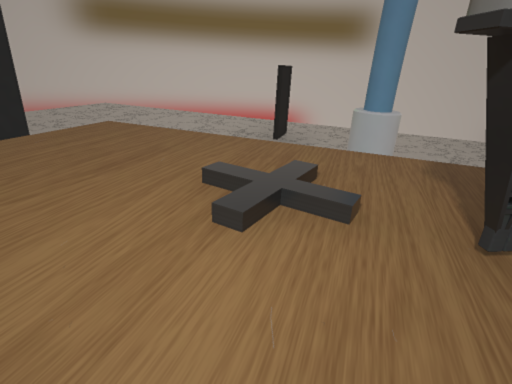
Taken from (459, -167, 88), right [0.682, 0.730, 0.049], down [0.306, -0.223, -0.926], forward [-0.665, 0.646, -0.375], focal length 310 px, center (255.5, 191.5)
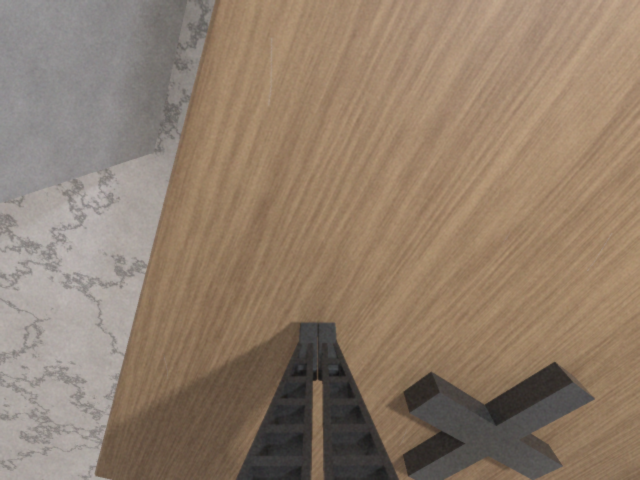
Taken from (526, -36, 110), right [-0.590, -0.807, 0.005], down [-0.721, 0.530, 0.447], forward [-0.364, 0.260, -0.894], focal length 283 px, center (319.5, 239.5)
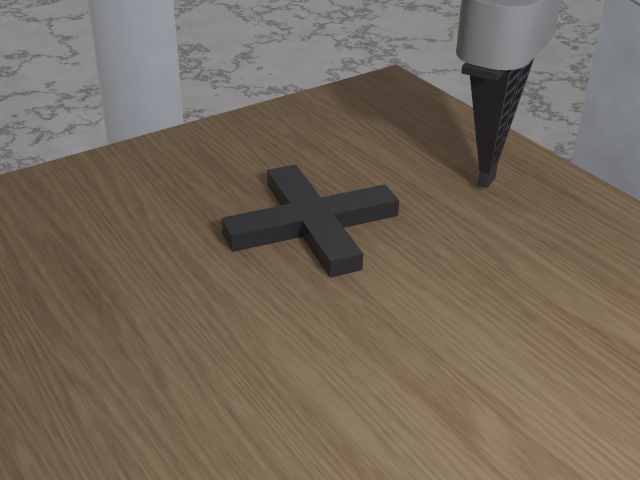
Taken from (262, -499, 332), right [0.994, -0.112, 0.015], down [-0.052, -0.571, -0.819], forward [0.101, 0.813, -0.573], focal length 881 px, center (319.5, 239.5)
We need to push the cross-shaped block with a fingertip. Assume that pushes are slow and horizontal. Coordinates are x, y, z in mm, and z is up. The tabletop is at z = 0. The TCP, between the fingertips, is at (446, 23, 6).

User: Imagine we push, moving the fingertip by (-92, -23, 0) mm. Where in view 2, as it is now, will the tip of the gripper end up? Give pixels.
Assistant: (443, 406)

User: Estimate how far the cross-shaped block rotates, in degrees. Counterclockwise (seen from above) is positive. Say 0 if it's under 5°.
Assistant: 0

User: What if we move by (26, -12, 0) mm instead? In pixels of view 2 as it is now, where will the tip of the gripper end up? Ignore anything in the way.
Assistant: (305, 279)
